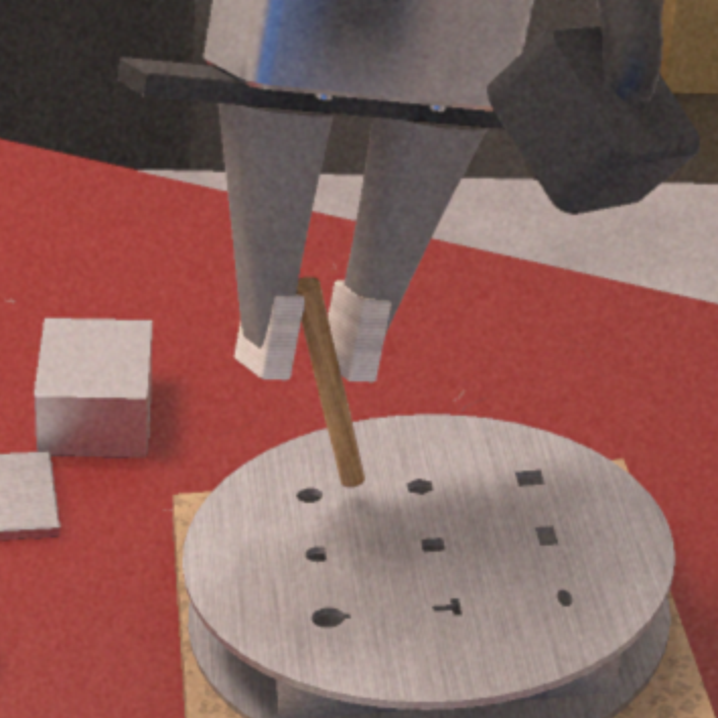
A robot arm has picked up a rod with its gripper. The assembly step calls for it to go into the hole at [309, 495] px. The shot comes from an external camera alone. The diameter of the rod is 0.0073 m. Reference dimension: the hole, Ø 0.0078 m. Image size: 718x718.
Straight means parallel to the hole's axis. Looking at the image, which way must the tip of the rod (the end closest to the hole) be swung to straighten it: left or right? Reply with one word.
left

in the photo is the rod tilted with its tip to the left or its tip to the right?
right

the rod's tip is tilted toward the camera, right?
no

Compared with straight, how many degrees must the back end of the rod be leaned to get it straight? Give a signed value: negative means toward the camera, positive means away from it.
+4°
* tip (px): (352, 479)
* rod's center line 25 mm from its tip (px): (336, 410)
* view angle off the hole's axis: 56°
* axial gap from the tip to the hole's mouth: 7.0 mm
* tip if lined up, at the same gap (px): (308, 475)
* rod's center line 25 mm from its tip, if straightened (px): (350, 405)
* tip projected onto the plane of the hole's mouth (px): (353, 499)
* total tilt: 10°
